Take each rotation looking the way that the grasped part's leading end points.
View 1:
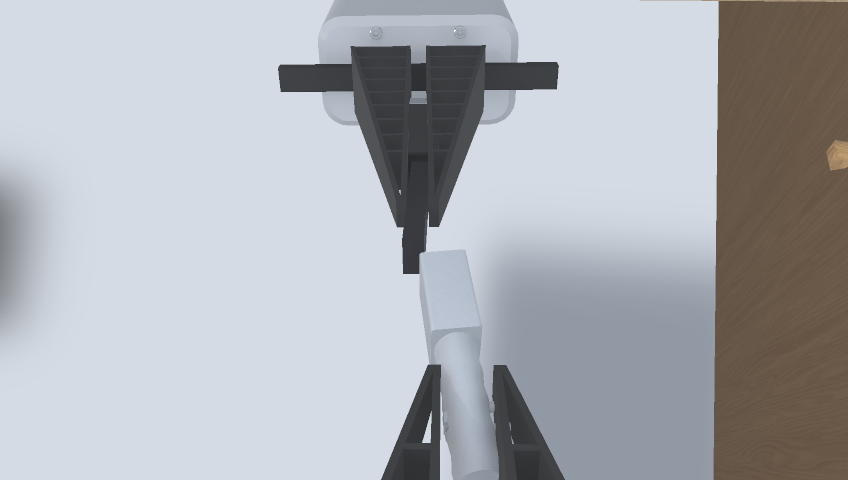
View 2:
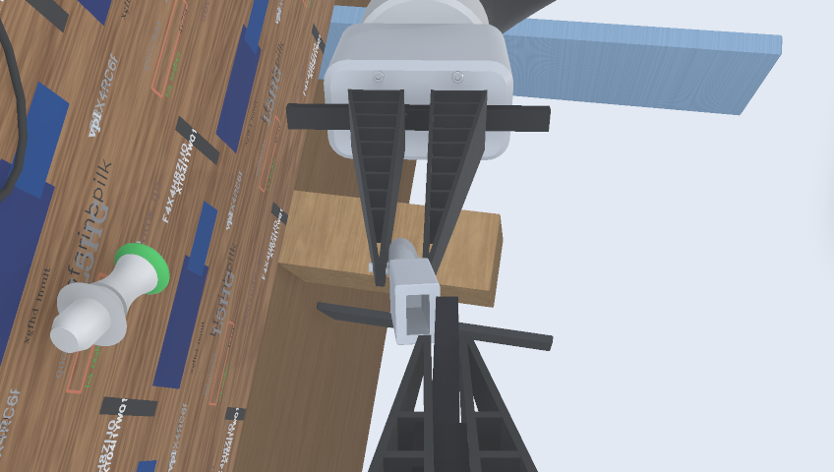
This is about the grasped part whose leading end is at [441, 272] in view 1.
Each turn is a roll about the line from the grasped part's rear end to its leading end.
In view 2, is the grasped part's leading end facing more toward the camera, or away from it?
toward
